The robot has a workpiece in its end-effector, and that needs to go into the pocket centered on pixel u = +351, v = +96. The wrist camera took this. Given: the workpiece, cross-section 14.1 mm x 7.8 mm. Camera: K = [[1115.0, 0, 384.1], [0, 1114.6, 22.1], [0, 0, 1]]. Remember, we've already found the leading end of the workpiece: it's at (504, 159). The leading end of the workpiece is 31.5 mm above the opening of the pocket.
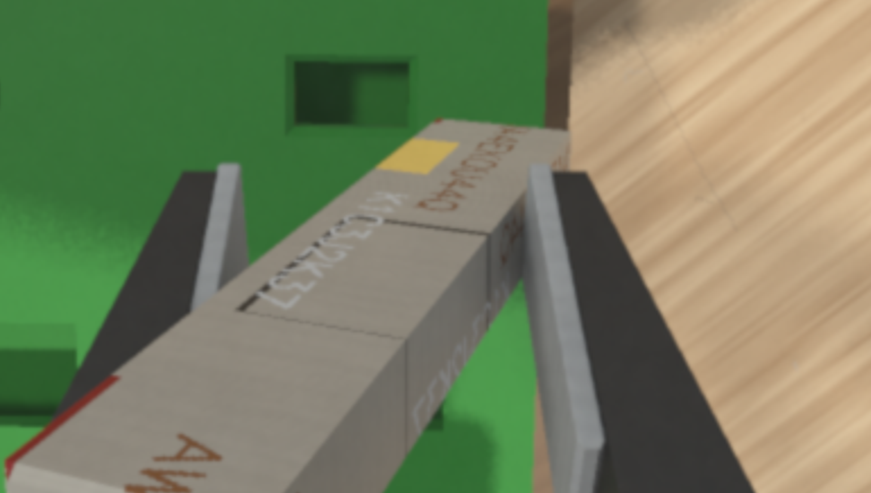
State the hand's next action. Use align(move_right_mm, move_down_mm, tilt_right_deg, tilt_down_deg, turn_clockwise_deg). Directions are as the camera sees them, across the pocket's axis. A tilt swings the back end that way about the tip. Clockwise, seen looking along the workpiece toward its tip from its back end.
align(-16.8, 0.3, 21, -2, 1)
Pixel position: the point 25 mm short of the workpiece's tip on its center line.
(425, 244)
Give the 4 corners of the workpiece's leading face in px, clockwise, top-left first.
(445, 123), (566, 135), (564, 196), (444, 182)
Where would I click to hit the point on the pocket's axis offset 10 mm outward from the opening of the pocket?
(348, 114)
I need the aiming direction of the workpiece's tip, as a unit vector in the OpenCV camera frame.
[0.36, -0.17, 0.92]
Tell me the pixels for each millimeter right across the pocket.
7.6
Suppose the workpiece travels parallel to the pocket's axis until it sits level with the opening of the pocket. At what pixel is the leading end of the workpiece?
(478, 94)
